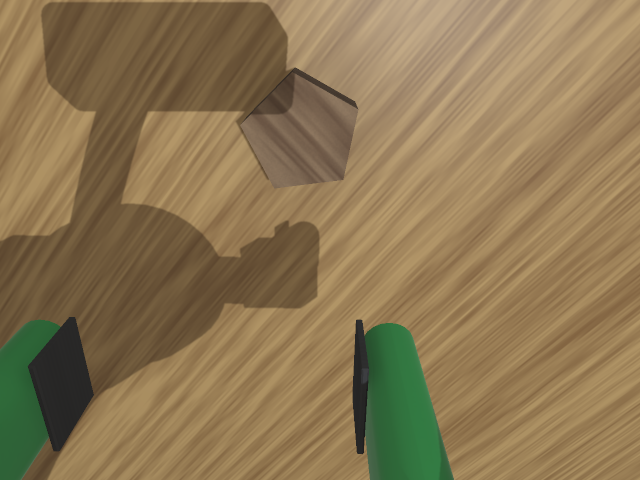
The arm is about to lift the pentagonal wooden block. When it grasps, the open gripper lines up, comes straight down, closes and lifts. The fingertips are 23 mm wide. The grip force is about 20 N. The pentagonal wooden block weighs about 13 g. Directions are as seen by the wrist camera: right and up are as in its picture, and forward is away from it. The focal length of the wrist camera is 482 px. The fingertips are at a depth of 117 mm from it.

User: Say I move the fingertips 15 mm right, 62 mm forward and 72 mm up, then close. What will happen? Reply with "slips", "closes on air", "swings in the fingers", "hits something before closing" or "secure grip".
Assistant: secure grip
